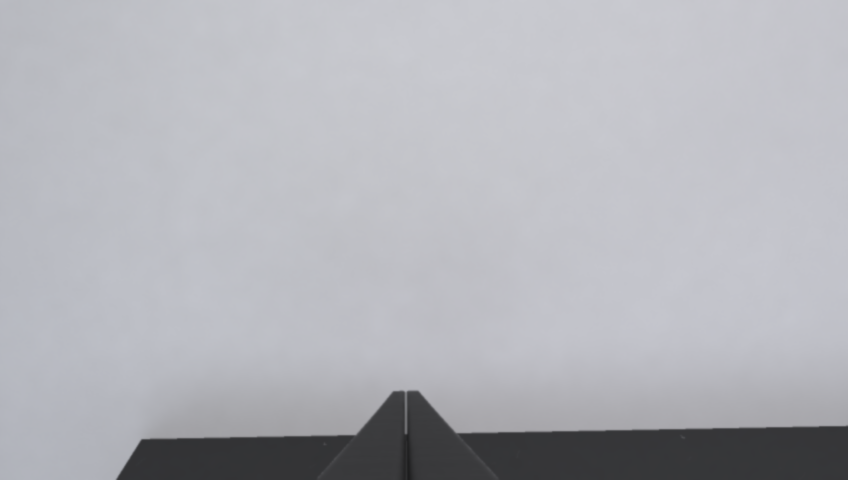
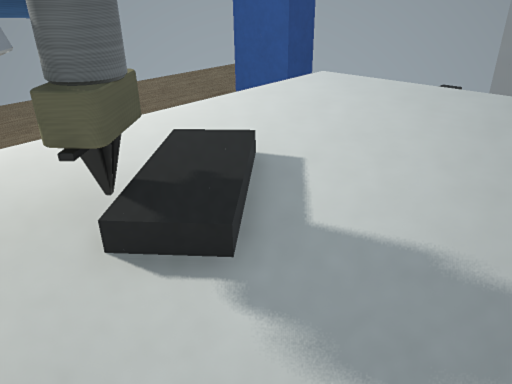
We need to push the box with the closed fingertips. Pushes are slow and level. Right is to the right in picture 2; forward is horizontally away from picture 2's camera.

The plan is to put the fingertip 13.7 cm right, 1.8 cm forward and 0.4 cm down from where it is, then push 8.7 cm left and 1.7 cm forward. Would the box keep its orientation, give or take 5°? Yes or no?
Yes
